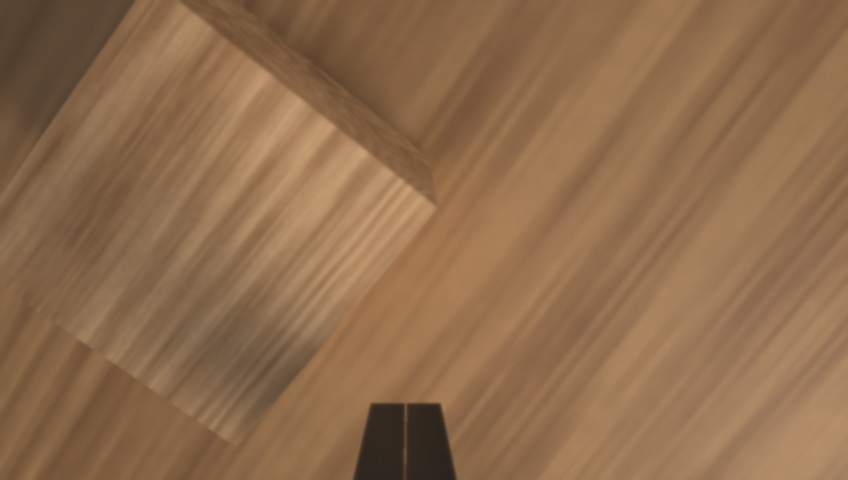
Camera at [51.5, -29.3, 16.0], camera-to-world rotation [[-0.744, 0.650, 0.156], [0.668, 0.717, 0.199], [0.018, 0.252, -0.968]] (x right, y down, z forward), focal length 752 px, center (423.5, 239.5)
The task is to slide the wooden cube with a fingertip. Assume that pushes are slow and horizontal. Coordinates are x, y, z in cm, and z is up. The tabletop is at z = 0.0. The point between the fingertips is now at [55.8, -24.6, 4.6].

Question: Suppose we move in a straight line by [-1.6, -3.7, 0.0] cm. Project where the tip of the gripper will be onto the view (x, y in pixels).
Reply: [323, 218]

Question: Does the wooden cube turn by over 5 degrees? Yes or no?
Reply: Yes
